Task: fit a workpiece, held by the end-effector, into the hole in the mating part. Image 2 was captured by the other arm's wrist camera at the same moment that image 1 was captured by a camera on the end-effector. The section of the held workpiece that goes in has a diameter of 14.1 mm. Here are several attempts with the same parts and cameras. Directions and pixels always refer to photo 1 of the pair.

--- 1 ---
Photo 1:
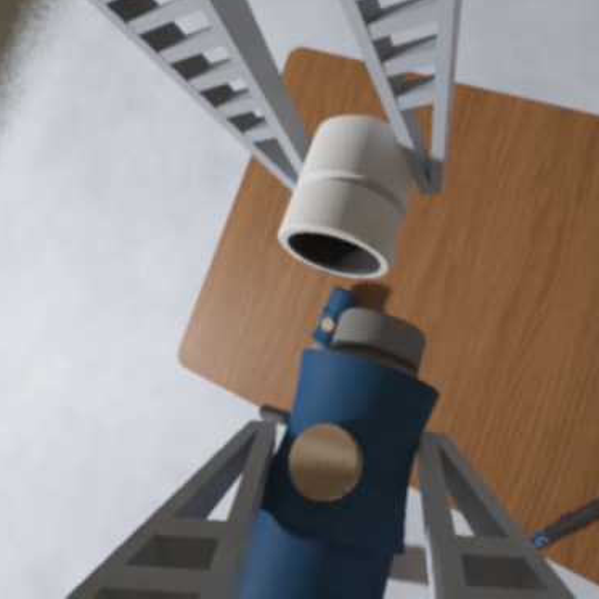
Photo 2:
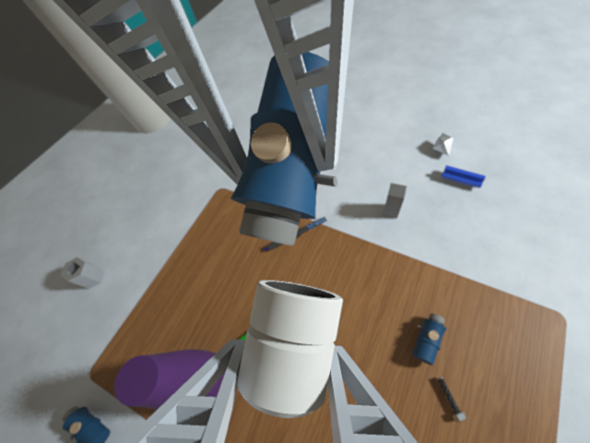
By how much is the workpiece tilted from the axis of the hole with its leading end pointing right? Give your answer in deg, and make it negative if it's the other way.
2
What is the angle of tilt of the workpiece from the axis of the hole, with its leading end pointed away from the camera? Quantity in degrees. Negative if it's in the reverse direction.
0
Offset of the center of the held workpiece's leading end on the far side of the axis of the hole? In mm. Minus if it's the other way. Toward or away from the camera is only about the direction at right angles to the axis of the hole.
-1.9
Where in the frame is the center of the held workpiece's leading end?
(384, 325)
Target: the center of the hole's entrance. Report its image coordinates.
(333, 254)
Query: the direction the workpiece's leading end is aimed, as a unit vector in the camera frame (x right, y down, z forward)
[0.29, -0.85, 0.44]

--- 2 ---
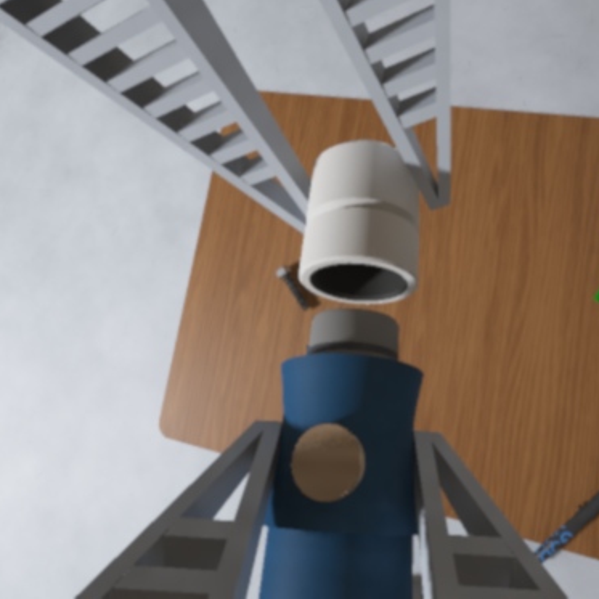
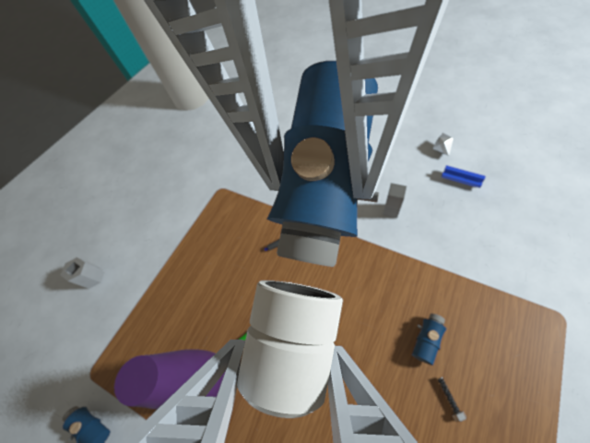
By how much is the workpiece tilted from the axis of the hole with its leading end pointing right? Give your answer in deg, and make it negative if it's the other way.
0
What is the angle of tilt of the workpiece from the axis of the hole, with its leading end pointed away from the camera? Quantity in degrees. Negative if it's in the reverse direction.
0
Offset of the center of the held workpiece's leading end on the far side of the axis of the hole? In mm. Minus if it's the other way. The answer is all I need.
0.0
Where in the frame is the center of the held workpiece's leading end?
(355, 322)
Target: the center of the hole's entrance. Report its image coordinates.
(358, 283)
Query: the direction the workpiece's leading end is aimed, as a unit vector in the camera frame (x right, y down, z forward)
[0.05, -0.87, 0.50]

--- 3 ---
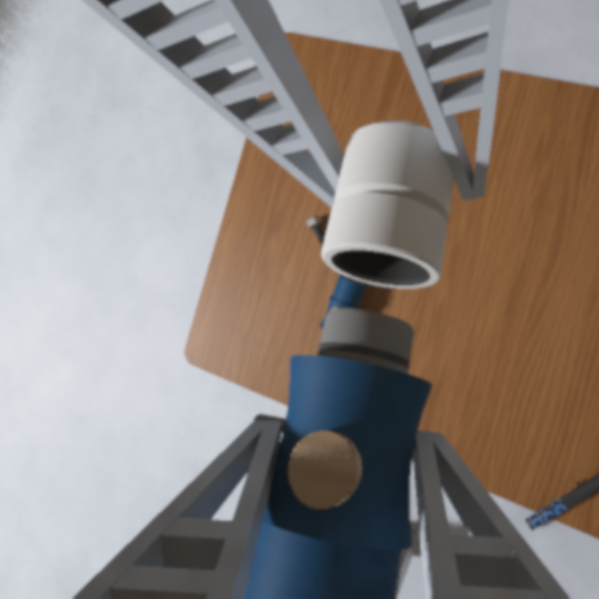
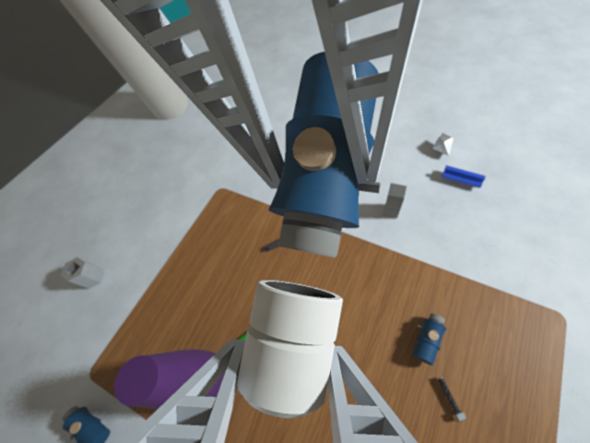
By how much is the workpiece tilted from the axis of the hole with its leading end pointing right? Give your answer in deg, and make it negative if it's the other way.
0
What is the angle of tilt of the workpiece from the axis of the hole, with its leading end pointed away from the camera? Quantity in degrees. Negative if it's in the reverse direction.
0
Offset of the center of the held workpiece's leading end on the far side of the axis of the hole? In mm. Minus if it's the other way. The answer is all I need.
-0.2
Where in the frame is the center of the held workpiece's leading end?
(370, 321)
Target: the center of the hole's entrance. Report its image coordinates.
(380, 269)
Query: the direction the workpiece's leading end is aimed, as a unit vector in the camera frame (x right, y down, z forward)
[0.18, -0.90, 0.40]

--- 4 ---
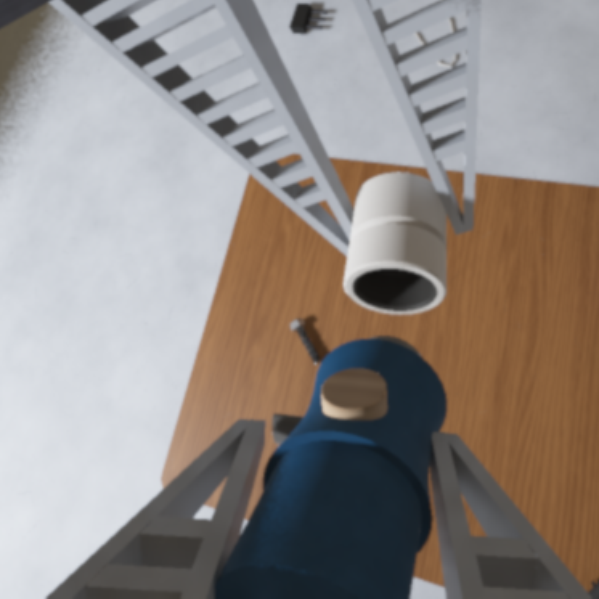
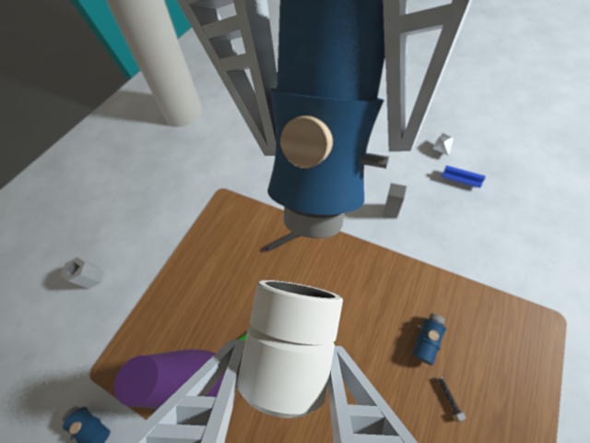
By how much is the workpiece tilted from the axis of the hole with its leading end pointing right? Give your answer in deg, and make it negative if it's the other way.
9
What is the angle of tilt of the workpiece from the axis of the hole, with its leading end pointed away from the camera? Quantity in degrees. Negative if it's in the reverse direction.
33
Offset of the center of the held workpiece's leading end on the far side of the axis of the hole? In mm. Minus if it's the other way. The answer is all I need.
0.0
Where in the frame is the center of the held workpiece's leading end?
(388, 368)
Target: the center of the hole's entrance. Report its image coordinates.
(394, 291)
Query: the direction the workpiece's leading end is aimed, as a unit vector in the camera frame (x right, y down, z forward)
[0.23, -0.31, 0.92]
